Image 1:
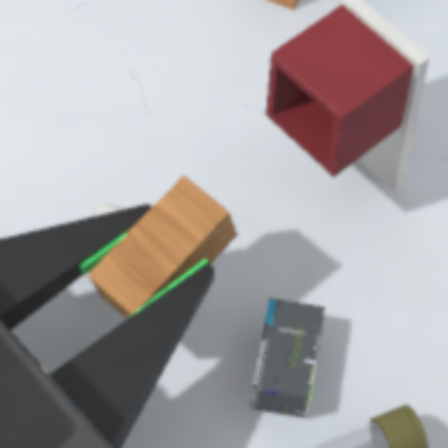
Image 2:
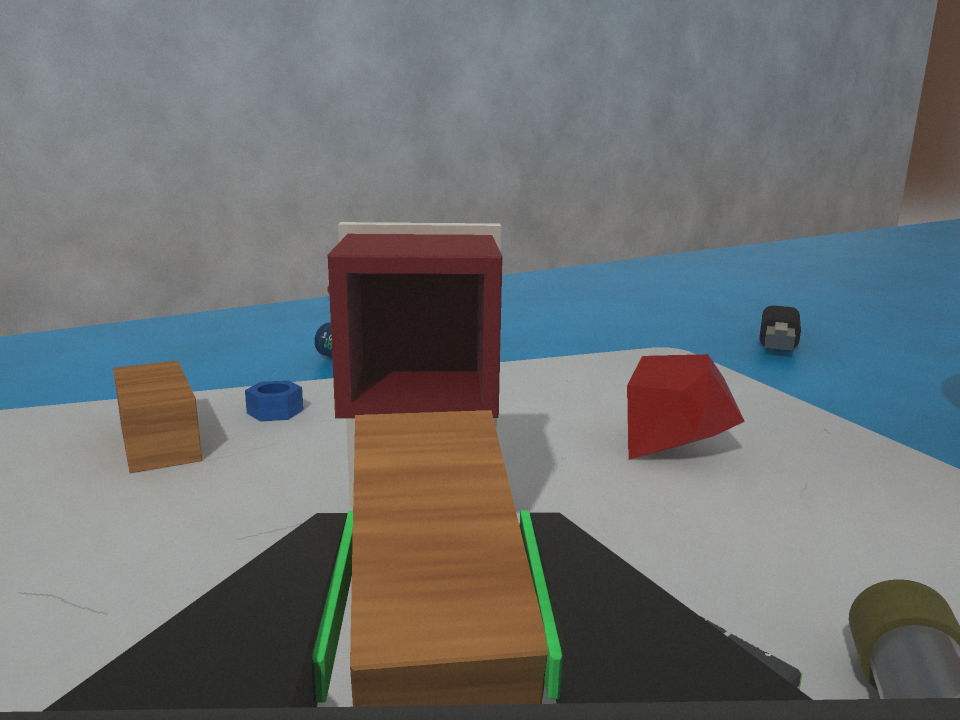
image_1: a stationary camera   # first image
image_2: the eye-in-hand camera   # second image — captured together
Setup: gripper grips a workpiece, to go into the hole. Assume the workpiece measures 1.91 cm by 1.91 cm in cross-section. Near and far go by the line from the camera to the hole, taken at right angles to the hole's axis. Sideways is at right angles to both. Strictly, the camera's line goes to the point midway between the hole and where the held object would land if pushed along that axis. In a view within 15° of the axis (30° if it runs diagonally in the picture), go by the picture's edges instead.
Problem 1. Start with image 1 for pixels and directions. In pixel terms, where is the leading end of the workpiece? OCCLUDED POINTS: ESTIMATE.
[211, 204]
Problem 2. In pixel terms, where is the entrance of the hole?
[301, 116]
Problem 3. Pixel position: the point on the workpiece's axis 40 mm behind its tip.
[118, 303]
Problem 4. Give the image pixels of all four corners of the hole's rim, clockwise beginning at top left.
[276, 66], [333, 117], [326, 165], [271, 115]
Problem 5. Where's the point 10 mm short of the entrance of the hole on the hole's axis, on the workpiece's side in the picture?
[278, 133]
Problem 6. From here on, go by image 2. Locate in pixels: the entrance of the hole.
[416, 340]
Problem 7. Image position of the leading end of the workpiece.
[423, 464]
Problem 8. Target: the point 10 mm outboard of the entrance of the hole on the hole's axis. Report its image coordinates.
[414, 354]
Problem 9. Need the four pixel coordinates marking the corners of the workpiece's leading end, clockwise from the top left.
[355, 413], [491, 408], [484, 509], [360, 516]
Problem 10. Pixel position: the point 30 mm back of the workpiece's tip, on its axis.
[440, 631]
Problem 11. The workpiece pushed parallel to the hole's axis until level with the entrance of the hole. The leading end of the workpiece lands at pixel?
[428, 381]
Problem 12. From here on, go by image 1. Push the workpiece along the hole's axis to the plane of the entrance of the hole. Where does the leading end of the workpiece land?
[304, 136]
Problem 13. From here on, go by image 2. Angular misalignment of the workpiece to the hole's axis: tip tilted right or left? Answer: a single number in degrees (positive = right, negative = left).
-6.2
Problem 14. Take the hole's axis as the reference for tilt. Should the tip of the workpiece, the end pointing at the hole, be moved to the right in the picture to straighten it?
Yes
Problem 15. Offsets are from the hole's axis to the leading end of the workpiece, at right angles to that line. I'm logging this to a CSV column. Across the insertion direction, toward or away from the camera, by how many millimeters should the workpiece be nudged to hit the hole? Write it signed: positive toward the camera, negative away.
8
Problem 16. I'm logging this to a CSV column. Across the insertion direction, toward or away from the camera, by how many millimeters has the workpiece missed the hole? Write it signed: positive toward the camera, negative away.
-8
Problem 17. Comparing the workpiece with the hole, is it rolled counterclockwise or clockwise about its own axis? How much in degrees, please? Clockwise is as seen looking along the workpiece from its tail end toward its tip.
Clockwise, 0.5°
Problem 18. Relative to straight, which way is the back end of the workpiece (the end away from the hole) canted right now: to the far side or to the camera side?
Far side
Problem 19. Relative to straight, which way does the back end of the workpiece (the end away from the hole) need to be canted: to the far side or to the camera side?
Camera side
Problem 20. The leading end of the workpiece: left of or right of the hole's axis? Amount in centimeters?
Right, 0.3 cm
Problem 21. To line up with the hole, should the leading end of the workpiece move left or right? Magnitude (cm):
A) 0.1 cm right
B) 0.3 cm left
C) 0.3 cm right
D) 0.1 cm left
B
